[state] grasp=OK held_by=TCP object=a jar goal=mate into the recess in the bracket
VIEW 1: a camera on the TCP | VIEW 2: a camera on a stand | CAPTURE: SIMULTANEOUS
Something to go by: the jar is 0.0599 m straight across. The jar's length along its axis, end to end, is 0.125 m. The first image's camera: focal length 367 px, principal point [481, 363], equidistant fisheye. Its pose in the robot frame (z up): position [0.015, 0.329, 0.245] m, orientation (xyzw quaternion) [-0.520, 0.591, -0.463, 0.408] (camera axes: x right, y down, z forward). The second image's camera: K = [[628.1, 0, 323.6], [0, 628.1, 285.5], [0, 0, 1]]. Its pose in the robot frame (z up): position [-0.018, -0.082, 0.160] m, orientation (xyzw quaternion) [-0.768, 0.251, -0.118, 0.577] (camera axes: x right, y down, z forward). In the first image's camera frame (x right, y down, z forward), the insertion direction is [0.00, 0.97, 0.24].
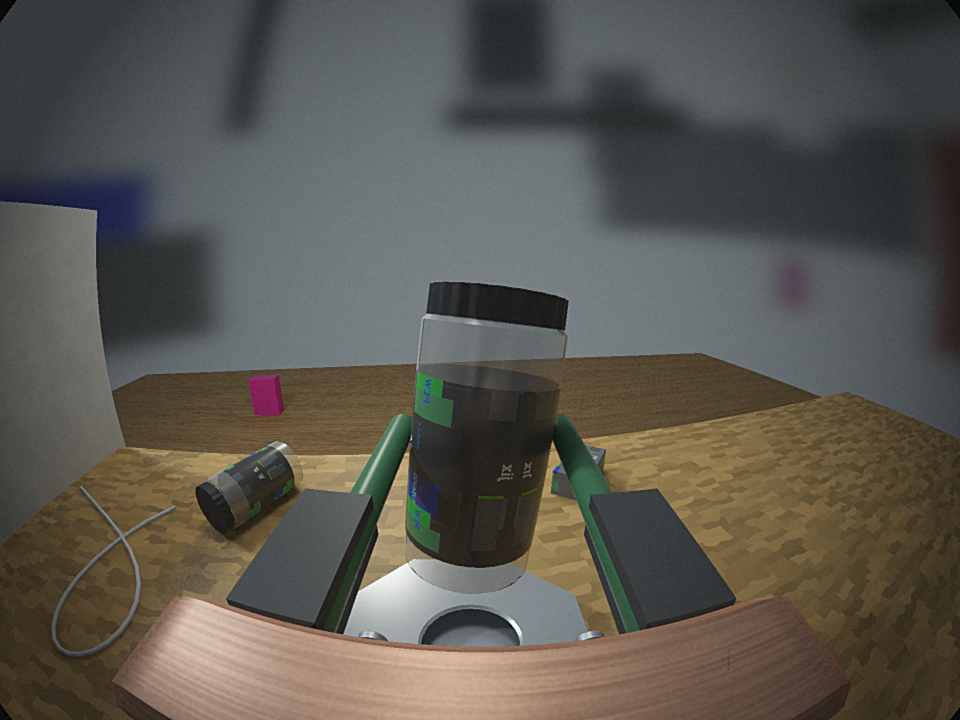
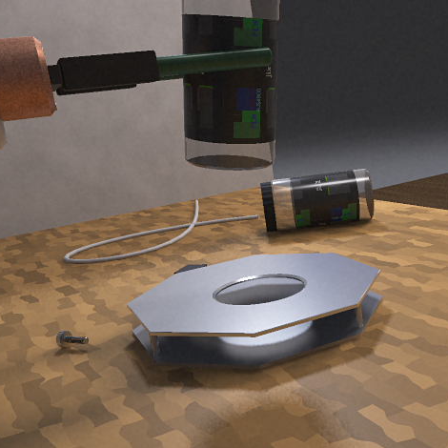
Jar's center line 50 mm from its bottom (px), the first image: [477, 465]
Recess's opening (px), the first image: [470, 642]
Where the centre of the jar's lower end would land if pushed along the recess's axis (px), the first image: [469, 651]
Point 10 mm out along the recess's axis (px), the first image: [470, 634]

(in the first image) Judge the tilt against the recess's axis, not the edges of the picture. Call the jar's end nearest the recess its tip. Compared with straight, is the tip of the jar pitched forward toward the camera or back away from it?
The tip is pitched forward toward the camera.

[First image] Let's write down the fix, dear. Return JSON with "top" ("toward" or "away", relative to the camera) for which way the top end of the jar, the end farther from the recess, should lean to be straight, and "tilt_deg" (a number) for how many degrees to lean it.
{"top": "toward", "tilt_deg": 7}
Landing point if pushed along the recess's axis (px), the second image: [249, 290]
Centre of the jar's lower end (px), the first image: [465, 556]

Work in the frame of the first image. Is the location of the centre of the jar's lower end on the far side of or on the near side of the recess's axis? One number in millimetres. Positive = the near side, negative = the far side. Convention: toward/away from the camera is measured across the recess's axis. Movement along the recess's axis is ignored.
7.5

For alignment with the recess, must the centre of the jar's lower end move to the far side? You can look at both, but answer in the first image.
Yes
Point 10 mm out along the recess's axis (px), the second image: [258, 275]
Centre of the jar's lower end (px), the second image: [230, 162]
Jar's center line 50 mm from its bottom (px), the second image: [230, 84]

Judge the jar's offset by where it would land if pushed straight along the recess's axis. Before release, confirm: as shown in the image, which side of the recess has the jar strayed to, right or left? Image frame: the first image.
Left

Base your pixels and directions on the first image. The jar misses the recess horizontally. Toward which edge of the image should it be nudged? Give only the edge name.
right

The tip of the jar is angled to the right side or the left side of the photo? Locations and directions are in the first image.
It is angled to the left side.
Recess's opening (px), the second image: [259, 288]

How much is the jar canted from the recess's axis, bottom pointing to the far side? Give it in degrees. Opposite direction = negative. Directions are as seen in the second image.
5

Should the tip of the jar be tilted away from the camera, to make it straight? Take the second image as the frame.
No

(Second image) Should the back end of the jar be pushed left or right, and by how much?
Left, 9°

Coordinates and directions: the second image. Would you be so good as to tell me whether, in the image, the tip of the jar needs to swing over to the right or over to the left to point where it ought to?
It needs to swing 9° over to the right.
